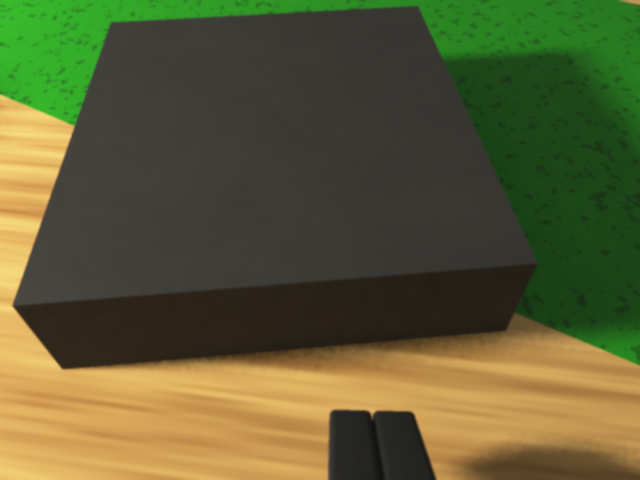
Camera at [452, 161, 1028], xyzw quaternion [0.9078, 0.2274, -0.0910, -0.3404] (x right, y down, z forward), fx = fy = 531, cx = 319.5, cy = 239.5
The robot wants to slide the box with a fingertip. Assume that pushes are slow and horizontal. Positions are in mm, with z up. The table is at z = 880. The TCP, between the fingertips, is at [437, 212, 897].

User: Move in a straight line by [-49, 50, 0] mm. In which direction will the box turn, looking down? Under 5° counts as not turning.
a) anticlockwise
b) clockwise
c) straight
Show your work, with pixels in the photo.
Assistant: The push goes from [371, 431] to [300, 231].
In the photo, it goes mostly up.
The center of mass is at [275, 151].
The push's line passes through the center of mass.
Pushing up, through the center of mass, slides it with almost no turn.
Answer: c

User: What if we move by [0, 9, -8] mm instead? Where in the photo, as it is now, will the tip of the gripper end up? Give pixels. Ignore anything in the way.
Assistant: [383, 412]

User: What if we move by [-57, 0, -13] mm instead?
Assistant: [197, 361]
